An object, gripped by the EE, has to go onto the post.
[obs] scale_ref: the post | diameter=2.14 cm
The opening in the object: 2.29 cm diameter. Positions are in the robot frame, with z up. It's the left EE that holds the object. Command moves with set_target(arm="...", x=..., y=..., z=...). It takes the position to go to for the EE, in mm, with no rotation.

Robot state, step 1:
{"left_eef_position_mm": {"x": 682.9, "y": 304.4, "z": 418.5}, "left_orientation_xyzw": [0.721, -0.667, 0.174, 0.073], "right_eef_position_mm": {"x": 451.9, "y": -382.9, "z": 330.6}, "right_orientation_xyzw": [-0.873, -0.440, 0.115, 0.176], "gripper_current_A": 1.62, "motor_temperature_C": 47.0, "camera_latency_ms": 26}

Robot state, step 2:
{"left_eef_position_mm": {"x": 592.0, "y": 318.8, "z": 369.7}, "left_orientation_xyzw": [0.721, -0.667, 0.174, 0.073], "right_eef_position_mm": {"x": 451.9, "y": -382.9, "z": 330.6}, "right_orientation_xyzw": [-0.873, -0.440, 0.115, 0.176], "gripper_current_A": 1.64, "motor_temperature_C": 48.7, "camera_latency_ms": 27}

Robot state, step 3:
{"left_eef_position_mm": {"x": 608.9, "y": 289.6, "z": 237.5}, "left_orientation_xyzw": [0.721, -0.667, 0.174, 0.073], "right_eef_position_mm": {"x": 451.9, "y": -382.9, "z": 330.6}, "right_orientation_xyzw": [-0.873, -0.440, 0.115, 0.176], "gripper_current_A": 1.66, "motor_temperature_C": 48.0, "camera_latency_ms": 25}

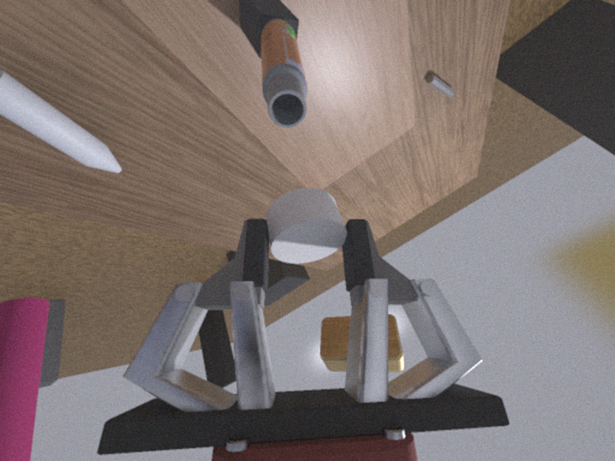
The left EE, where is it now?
{"x": 608.9, "y": 289.6, "z": 237.5}
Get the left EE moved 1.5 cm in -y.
set_target(arm="left", x=608.9, y=274.6, z=237.5)
